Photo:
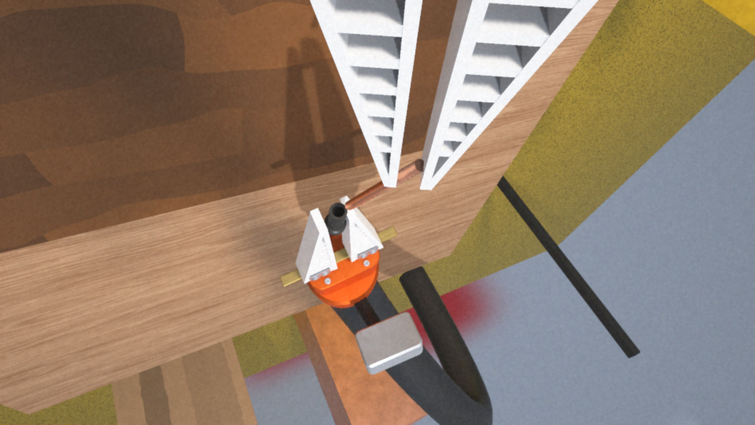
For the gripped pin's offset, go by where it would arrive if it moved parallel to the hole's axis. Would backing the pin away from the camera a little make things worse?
Yes
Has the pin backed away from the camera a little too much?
Yes
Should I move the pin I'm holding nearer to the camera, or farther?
I should move it nearer.
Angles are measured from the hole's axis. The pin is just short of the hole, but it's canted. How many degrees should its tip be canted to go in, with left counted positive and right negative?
-17.8°
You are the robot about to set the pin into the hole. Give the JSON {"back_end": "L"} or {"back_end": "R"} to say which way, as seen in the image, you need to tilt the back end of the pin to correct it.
{"back_end": "L"}
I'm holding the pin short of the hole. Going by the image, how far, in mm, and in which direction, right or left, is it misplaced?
4 mm, right
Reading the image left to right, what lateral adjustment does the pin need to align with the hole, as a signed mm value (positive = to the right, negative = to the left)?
-4 mm
